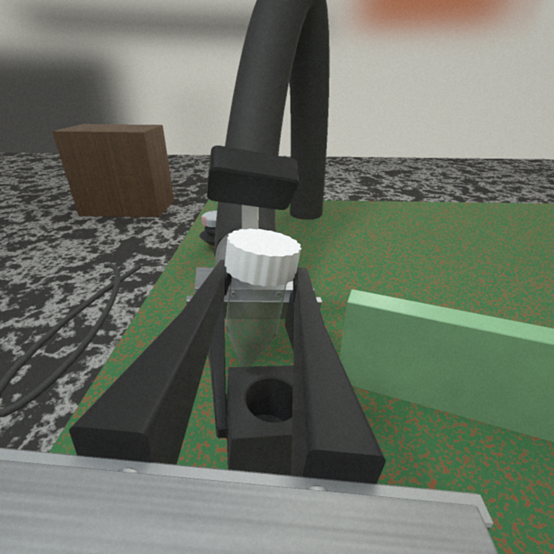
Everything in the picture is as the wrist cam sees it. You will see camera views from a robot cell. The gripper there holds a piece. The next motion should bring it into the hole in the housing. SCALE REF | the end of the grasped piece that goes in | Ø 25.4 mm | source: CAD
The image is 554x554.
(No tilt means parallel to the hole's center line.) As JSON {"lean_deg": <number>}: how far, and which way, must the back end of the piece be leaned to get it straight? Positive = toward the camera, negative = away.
{"lean_deg": 5}
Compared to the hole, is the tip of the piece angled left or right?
Left.
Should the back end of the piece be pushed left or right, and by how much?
Left, 2°
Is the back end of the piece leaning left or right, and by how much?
Right, 2°
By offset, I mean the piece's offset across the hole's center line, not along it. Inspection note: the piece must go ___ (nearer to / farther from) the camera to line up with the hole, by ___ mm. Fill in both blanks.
Nearer to, 14.6 mm
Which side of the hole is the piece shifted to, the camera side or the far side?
The far side, 14.6 mm.
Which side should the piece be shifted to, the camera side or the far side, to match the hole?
The camera side, 14.6 mm.
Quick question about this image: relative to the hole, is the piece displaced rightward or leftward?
It's displaced leftward.
